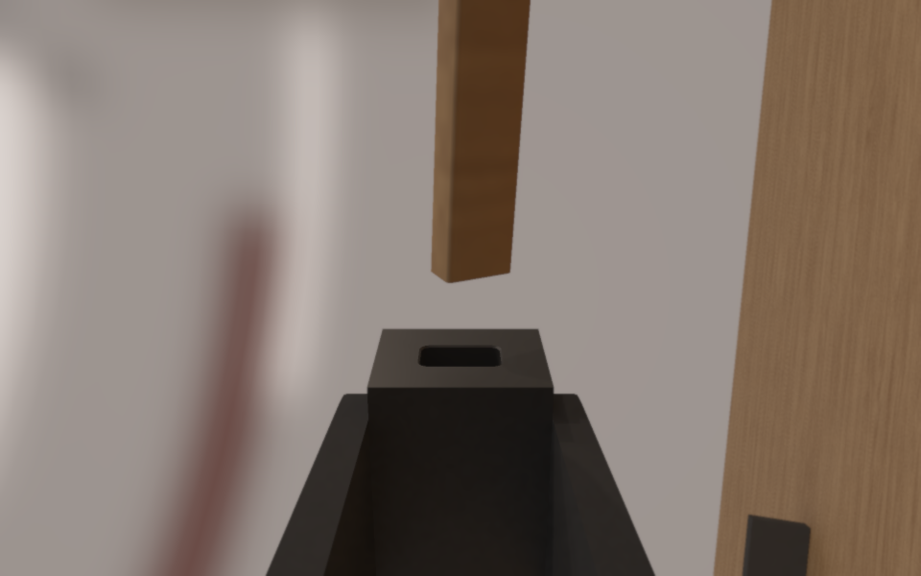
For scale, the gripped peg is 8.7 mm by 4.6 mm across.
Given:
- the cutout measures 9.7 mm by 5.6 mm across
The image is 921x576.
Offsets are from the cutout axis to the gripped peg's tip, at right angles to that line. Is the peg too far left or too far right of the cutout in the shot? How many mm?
Right, 1 mm
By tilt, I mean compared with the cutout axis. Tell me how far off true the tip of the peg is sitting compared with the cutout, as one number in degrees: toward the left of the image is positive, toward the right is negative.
2.5°
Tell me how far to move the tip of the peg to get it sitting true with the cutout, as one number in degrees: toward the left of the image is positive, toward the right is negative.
-2.5°
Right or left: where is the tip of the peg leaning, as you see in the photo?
left
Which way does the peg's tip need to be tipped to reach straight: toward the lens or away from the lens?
Toward the lens, by 2.7°.
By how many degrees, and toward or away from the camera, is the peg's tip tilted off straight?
2.7 degrees, away from the camera.
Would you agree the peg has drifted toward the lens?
No
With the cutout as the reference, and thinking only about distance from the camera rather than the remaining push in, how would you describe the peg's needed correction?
Closer to the camera
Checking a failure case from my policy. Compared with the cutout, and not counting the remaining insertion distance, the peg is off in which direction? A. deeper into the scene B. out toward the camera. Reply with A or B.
A
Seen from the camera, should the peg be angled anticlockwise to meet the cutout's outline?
No
